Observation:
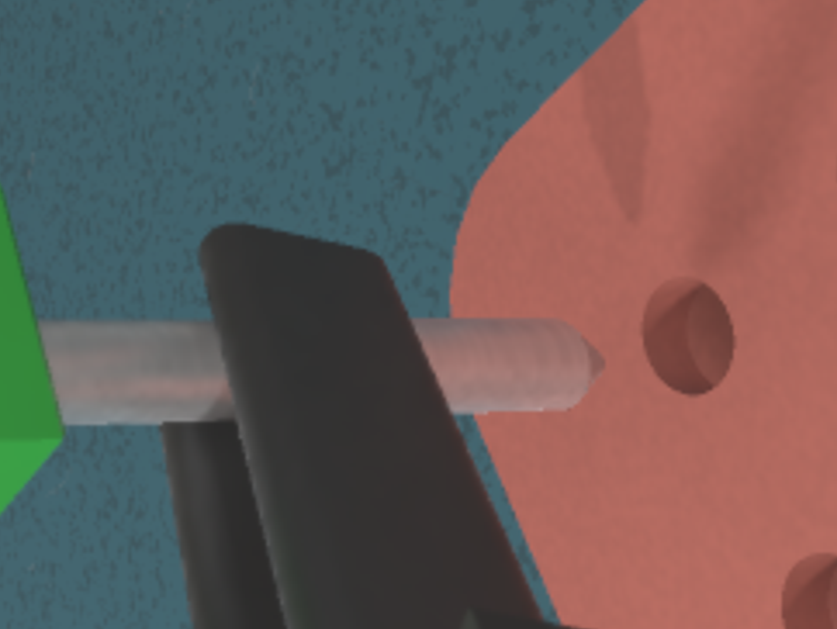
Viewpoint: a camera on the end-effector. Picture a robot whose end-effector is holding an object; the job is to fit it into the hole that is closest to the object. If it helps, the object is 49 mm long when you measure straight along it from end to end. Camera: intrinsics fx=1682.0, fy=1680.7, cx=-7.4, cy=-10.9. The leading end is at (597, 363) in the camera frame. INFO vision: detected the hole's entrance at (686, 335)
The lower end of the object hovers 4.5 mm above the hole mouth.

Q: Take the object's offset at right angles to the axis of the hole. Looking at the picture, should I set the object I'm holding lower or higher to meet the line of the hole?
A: higher

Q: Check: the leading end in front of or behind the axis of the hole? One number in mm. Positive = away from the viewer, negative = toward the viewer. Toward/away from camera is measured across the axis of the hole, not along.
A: 2.5

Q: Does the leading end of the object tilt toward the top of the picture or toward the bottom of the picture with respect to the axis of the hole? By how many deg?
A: 0 deg

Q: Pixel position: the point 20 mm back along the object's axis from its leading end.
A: (309, 368)

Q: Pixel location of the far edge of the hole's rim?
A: (642, 336)

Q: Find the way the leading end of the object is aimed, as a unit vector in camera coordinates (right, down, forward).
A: [0.91, 0.08, 0.41]

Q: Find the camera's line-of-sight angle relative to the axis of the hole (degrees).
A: 43

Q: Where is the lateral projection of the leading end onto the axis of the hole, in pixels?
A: (628, 336)

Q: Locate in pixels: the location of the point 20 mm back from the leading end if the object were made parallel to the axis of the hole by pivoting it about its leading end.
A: (310, 368)

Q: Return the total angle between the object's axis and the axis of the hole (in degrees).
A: 0
